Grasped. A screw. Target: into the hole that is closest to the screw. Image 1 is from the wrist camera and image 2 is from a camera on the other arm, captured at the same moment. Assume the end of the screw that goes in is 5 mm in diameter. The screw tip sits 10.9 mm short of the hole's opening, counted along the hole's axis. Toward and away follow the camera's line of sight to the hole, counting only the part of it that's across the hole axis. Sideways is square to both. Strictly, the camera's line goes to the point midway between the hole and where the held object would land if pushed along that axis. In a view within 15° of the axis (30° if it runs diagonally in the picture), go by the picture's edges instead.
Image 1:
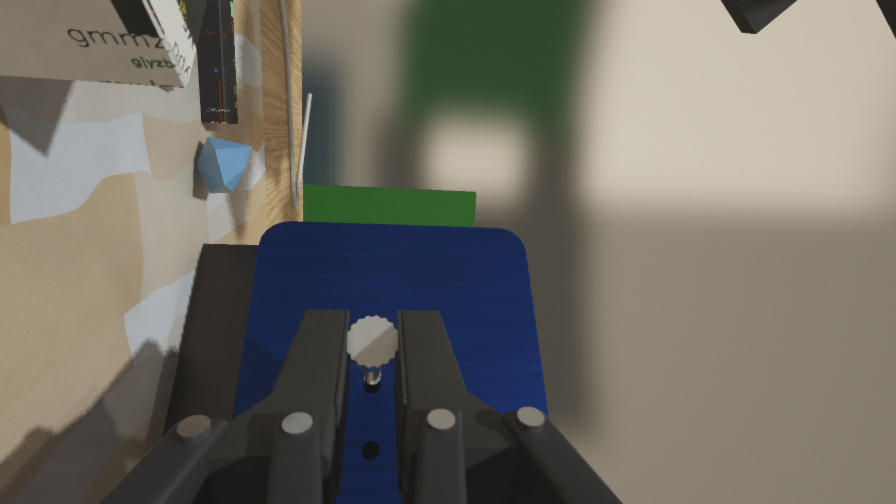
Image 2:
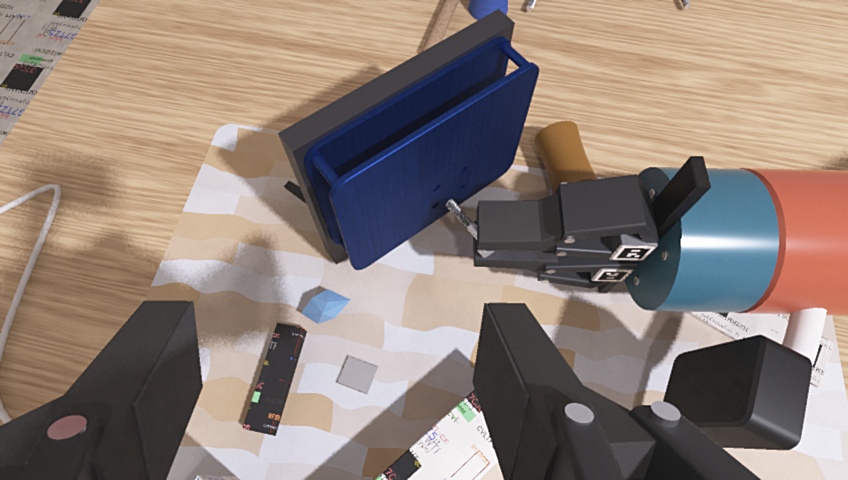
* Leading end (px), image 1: (372,376)
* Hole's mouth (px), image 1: (372,384)
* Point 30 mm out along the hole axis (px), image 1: (372,358)
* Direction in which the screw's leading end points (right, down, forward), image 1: [-0.14, 0.45, 0.88]
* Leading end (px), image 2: (449,202)
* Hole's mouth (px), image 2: (436,188)
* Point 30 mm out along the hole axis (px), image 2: (472,228)
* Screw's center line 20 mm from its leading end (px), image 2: (473,229)
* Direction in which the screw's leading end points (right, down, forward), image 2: [-0.61, -0.72, 0.33]
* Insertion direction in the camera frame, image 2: [-0.61, -0.72, 0.34]
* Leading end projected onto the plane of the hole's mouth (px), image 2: (436,188)
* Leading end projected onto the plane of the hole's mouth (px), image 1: (371,384)
